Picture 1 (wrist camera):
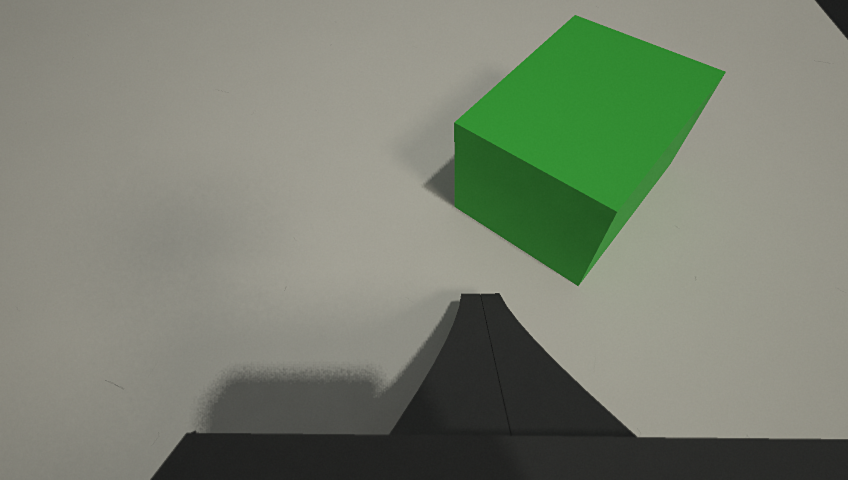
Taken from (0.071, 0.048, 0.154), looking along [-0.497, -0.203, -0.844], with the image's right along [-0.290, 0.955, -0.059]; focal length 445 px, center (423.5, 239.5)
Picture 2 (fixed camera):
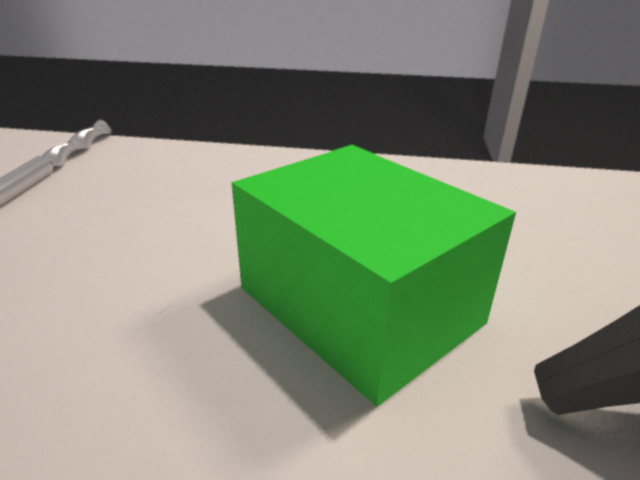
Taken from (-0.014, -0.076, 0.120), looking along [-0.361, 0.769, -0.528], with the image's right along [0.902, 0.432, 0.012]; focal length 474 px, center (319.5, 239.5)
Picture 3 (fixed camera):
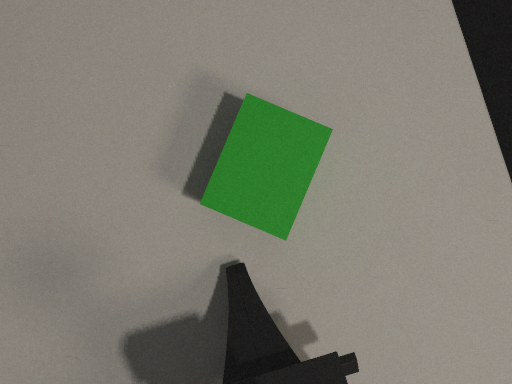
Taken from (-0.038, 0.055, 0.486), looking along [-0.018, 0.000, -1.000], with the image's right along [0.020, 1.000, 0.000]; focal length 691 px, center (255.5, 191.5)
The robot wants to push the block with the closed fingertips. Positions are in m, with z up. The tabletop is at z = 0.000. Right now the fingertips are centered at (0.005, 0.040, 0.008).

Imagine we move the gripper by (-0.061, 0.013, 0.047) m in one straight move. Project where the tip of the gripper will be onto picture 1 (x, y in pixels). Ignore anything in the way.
(566, 85)

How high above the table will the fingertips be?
0.055 m

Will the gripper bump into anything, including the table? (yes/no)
yes

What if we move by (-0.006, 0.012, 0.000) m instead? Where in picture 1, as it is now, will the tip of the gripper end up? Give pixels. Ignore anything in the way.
(518, 295)
